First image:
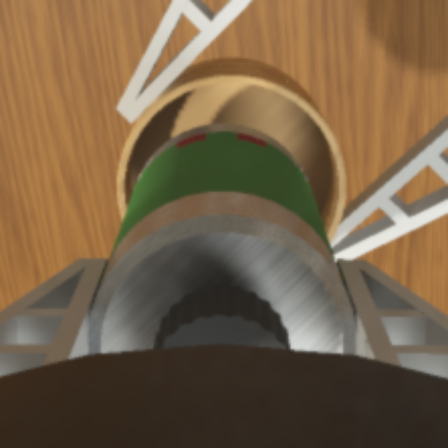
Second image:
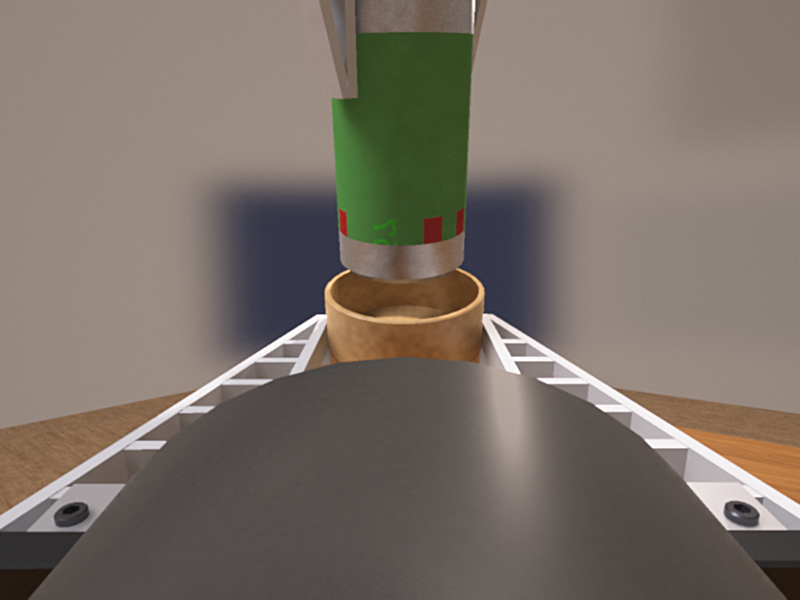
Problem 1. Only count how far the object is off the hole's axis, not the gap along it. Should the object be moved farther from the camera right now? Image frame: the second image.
No
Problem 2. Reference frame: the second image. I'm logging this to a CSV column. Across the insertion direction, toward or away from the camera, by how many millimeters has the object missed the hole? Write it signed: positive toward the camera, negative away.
-3.5
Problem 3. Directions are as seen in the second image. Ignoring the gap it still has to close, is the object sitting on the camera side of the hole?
No
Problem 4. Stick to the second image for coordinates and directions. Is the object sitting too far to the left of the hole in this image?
Yes
